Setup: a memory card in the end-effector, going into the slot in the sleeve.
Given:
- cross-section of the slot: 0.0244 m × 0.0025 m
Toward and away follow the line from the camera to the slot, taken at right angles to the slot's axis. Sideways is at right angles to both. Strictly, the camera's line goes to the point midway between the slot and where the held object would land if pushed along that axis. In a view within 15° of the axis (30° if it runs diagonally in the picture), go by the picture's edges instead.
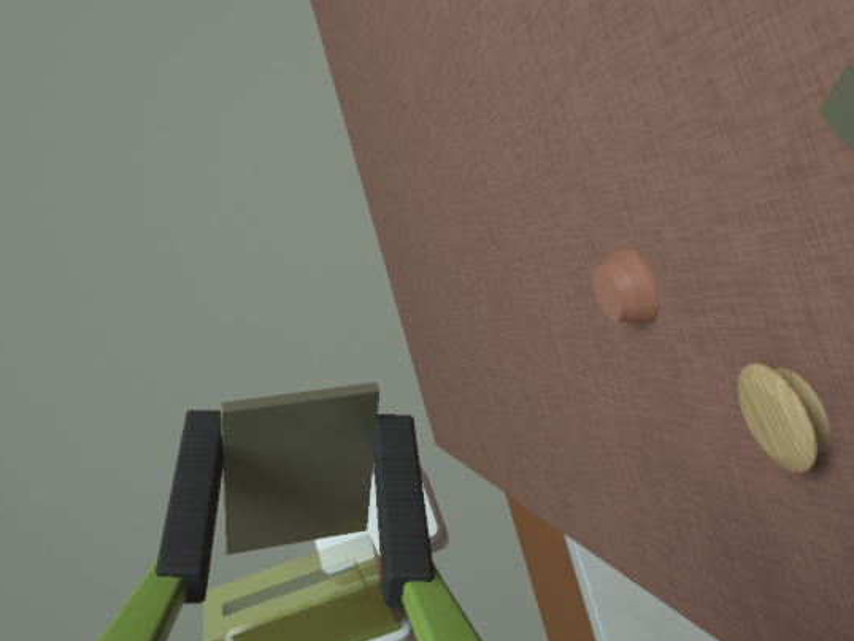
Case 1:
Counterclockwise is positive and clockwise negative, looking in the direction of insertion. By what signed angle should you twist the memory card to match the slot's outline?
-4.6°
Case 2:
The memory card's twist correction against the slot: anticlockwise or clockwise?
The twist correction is clockwise.
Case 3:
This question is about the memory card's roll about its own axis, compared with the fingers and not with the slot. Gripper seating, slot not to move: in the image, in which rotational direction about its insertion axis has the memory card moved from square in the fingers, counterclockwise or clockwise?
Counterclockwise
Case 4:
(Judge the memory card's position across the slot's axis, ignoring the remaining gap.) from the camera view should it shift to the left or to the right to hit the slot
to the left
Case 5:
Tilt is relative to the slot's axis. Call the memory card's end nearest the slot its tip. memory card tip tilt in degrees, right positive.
-18.6
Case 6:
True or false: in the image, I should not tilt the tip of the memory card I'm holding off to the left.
True
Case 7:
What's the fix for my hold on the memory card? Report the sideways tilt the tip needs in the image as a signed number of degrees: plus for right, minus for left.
18.6°
